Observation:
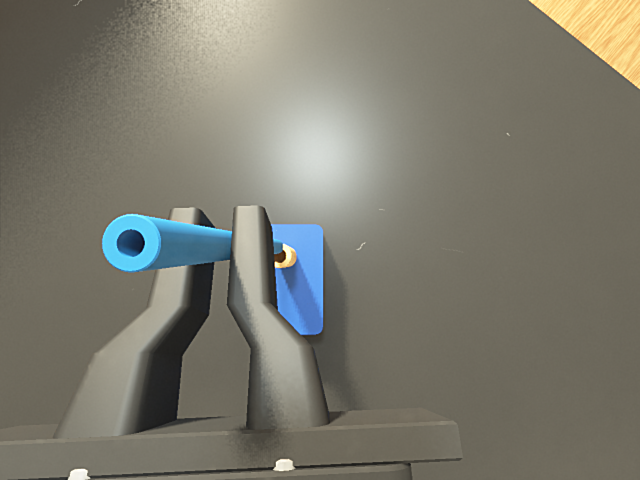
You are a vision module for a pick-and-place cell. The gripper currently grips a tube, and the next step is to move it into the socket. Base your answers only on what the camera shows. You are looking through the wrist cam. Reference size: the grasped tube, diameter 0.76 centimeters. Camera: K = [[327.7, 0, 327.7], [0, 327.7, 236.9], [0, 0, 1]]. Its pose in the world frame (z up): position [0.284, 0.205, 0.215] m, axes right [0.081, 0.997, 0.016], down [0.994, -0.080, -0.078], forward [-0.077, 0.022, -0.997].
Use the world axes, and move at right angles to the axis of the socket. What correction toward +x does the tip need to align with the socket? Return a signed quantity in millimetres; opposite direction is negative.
4.7
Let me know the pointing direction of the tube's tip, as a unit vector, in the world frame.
[-0.05, 0.00, -1.00]
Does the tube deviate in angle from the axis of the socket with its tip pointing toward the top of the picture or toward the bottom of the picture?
Up
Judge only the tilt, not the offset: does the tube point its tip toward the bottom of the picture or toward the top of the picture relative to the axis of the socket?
Up
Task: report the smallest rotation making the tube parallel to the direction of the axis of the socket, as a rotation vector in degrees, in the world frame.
[0, -3, 0]
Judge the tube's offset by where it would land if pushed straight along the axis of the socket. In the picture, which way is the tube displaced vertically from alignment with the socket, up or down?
Up
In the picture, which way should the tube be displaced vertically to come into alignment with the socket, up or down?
Down
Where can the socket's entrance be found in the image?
[279, 255]
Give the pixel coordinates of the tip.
[276, 246]
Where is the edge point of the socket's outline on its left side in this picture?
[271, 255]
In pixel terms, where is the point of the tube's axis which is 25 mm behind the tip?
[268, 246]
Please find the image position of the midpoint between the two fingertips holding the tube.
[225, 220]
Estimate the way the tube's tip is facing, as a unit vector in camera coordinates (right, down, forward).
[-0.02, 0.03, 1.00]
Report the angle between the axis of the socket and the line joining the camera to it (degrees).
8 degrees
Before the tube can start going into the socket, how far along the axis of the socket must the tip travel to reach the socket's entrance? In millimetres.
Hard to tell from nearly end-on: probably 0 to 20 mm. A side view would help.
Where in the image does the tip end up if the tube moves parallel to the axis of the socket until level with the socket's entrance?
[277, 247]
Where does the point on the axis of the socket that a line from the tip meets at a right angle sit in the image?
[277, 255]
